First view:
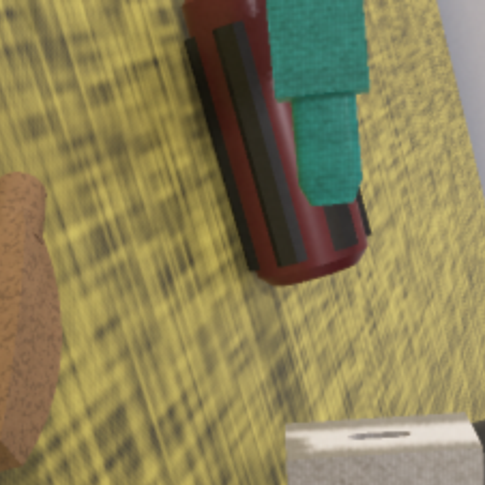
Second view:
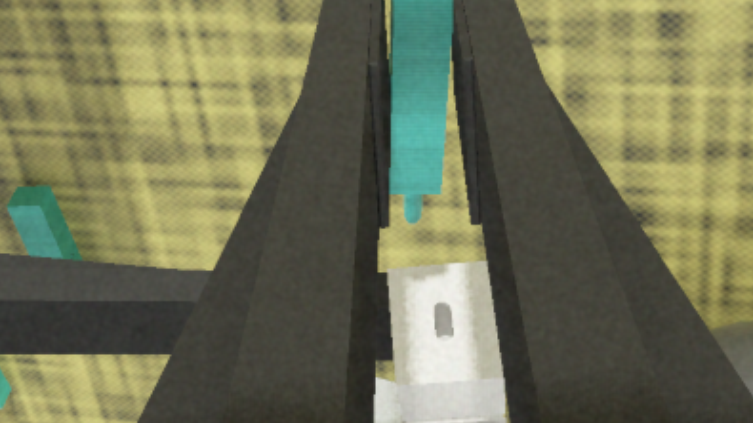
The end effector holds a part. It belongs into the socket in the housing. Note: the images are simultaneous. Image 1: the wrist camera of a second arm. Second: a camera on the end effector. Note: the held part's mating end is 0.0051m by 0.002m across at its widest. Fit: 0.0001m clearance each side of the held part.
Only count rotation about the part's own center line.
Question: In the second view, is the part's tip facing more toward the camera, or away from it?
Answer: away
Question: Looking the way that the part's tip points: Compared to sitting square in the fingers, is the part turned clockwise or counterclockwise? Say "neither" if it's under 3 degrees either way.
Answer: neither
